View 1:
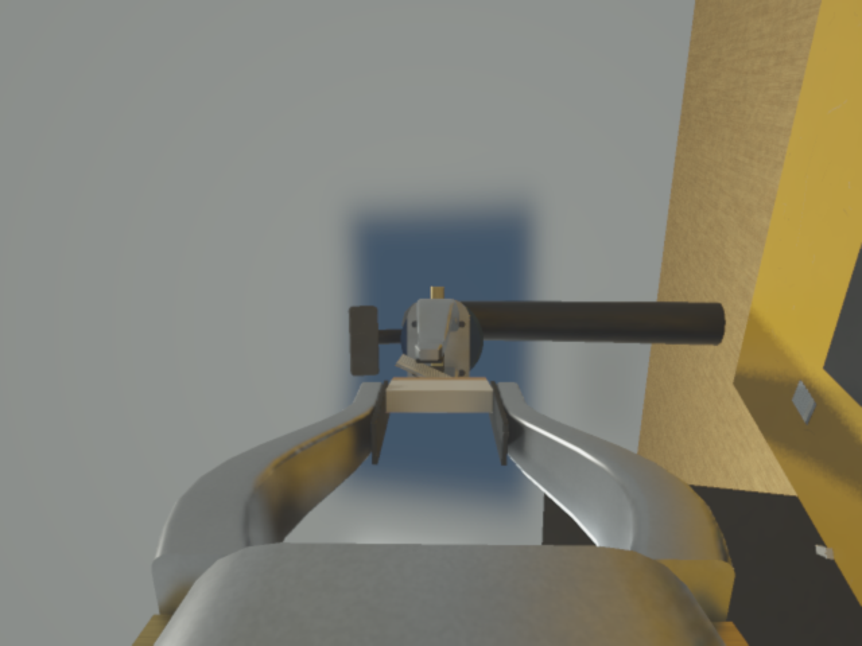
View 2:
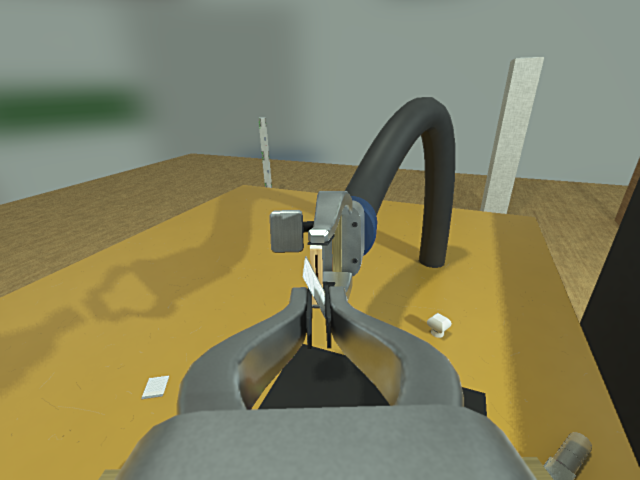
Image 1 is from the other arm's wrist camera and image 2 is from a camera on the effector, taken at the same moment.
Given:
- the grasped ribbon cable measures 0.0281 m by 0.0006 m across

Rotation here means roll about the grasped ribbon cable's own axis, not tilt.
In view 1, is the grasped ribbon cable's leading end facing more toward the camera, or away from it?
Toward

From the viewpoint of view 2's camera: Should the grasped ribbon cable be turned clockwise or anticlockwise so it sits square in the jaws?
Clockwise

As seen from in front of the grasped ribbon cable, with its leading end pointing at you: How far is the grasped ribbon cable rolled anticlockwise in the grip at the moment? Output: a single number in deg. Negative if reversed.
-25

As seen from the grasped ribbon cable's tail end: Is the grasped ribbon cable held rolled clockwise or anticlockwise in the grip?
Anticlockwise

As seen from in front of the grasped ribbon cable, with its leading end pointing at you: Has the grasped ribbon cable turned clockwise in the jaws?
Yes
